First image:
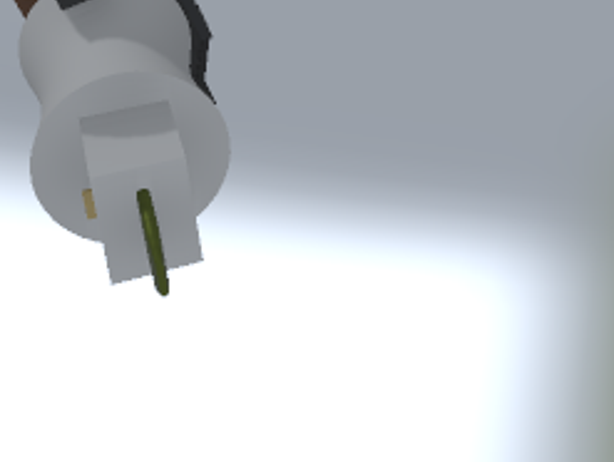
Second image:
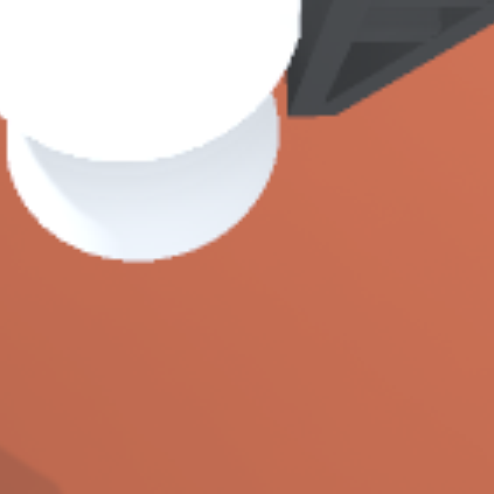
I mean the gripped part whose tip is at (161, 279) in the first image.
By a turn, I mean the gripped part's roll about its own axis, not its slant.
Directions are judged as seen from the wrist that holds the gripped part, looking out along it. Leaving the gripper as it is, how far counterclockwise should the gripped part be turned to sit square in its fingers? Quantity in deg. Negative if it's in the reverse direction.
-15
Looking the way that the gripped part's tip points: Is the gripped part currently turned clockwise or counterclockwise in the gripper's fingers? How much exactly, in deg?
15° counterclockwise
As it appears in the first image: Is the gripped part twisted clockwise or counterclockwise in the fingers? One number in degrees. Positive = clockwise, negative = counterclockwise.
15
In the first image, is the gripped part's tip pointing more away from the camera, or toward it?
Toward
